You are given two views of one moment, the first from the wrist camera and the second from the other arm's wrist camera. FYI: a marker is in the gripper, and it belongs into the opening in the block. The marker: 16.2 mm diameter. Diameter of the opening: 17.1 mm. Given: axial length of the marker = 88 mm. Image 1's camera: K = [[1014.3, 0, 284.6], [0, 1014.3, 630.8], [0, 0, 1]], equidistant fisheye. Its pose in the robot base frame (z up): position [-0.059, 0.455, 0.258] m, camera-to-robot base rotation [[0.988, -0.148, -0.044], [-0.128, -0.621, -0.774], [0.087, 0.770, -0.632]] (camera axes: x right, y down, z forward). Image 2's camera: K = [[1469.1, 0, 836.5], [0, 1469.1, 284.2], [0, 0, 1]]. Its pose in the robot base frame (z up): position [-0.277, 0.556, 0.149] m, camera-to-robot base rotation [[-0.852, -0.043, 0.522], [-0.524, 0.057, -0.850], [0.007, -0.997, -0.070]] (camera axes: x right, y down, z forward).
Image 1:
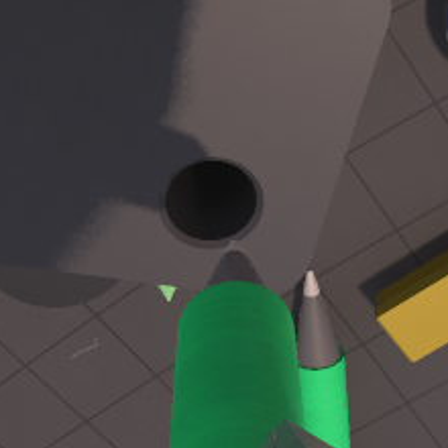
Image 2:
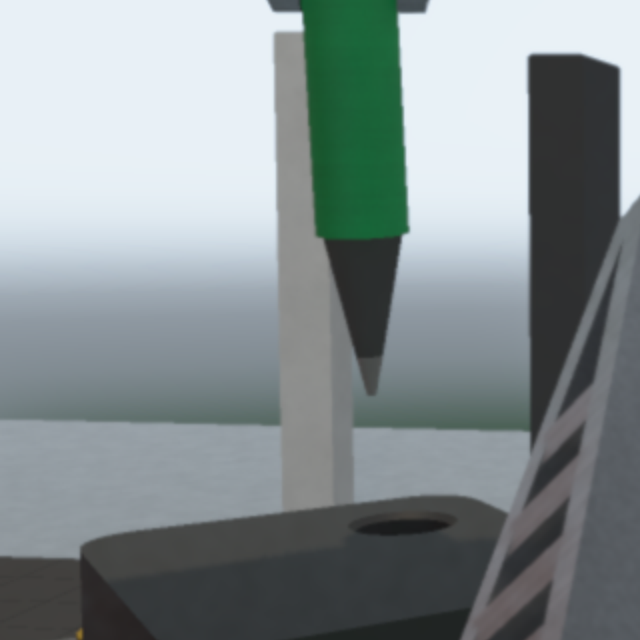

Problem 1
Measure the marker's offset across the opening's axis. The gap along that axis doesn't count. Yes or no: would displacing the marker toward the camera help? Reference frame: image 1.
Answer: No
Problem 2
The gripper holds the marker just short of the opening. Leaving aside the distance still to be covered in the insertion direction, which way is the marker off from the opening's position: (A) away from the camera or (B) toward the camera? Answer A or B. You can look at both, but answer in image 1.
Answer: B
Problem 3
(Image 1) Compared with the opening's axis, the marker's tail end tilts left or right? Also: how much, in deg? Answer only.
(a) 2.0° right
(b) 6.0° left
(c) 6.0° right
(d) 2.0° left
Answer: d
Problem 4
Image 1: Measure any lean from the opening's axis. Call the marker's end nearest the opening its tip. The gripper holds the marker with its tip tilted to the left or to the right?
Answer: The tip is tilted to the right.
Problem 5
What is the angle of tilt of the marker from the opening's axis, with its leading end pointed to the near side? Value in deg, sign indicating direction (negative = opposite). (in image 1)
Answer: -4.0
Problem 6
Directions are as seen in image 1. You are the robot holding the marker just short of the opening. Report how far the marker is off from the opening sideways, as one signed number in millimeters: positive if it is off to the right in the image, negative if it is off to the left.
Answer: +3.4 mm
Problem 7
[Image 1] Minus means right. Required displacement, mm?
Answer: 3.4 mm
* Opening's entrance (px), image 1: (211, 204)
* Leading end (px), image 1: (234, 244)
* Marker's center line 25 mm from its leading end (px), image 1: (235, 316)
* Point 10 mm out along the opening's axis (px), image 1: (212, 228)
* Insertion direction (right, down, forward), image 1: [-0.09, -0.77, 0.63]
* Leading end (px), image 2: (371, 395)
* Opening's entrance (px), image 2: (403, 522)
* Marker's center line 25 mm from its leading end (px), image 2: (364, 259)
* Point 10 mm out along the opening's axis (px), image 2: (402, 469)
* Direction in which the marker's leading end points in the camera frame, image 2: [0.01, 0.99, 0.15]
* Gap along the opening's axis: 23.9 mm
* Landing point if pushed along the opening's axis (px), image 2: (373, 524)
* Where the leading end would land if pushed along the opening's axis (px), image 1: (228, 183)
